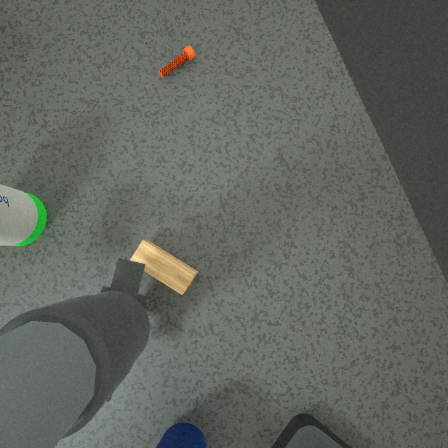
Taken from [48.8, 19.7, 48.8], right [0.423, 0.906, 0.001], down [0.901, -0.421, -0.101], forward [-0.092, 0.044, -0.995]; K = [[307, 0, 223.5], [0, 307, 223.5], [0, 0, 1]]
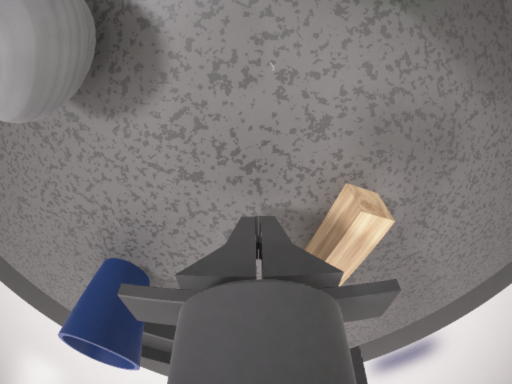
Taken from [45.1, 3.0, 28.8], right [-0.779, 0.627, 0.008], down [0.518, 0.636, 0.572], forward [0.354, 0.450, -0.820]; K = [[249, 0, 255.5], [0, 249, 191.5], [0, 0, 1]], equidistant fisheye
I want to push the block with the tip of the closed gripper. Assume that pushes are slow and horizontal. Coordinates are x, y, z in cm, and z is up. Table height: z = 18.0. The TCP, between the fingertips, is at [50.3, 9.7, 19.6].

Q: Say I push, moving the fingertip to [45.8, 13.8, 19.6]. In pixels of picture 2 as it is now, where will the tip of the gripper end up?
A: [366, 226]

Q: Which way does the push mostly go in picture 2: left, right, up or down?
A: right

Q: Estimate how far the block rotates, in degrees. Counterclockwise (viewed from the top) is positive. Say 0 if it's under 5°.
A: -44

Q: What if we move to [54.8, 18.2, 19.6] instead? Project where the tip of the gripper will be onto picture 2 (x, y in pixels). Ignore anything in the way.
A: [280, 312]
